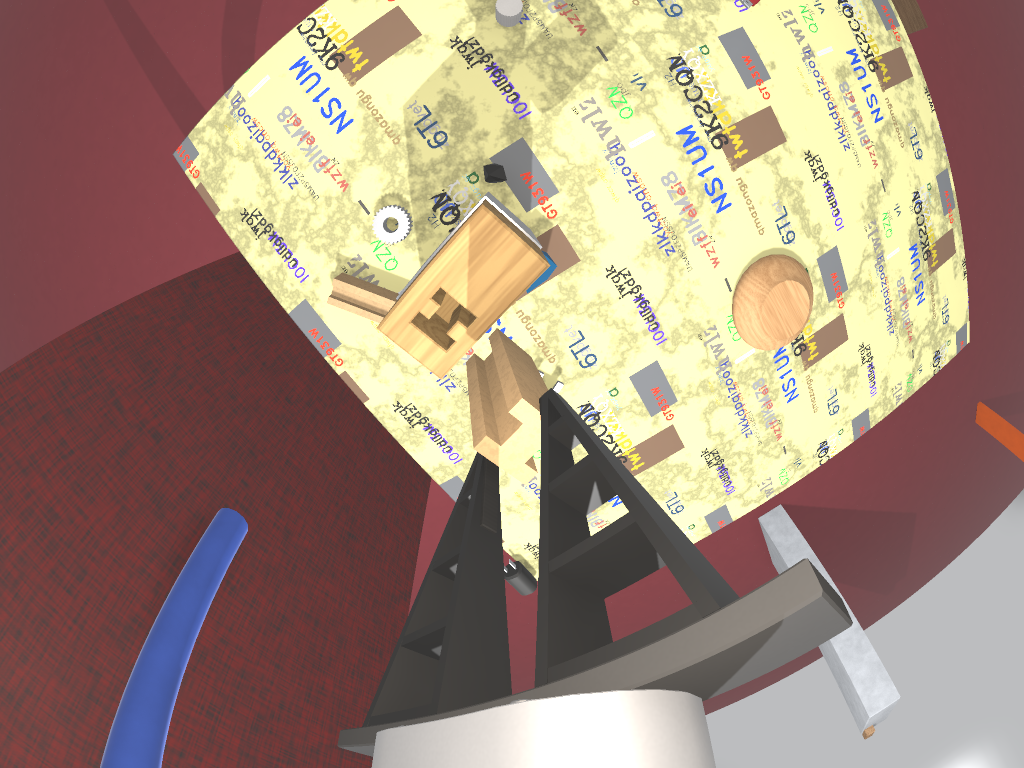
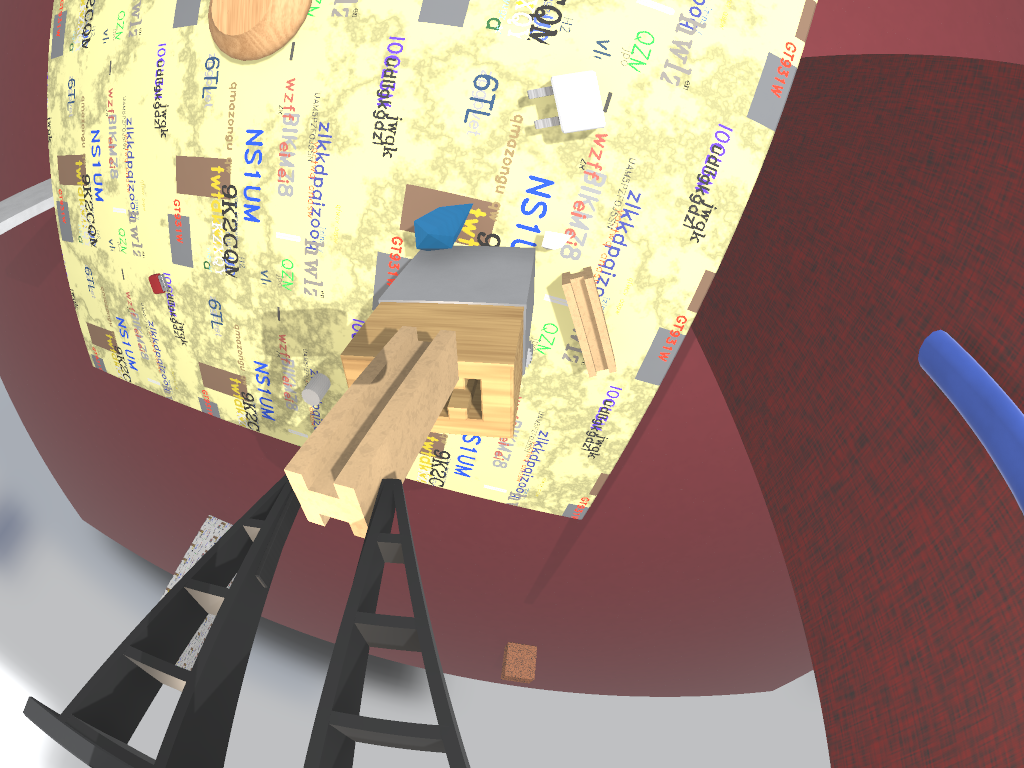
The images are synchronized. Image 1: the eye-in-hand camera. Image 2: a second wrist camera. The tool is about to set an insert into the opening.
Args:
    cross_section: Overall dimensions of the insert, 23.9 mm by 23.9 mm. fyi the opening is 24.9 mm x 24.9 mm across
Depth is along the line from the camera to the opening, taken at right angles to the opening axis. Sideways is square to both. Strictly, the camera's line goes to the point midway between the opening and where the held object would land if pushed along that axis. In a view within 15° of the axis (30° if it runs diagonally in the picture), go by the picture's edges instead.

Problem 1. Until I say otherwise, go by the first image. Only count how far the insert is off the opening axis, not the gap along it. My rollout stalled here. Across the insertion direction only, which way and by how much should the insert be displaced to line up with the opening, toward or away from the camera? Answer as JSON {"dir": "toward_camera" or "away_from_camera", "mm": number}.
{"dir": "toward_camera", "mm": 12.9}
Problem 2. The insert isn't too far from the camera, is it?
Yes, it is.
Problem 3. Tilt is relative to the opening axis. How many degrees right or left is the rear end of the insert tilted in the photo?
4° right.
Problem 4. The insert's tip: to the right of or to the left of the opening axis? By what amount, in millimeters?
31.6 mm right
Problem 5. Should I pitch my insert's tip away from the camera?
No.
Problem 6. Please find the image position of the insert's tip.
(498, 359)
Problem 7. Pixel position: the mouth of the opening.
(443, 320)
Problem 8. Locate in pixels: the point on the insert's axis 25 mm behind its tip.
(504, 377)
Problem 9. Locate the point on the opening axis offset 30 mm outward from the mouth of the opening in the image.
(436, 340)
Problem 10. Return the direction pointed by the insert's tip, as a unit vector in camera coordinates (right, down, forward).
[-0.12, -0.37, 0.92]
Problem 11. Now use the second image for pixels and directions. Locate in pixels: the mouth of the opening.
(455, 399)
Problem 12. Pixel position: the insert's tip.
(430, 353)
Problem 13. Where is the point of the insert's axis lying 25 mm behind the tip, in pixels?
(408, 385)
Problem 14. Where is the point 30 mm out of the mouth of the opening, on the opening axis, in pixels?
(442, 441)
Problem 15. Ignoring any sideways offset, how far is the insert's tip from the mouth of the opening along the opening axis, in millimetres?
11.1 mm
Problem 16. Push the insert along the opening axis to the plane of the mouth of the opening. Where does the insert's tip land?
(437, 339)
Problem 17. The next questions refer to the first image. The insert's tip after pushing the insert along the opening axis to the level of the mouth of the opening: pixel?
(498, 351)
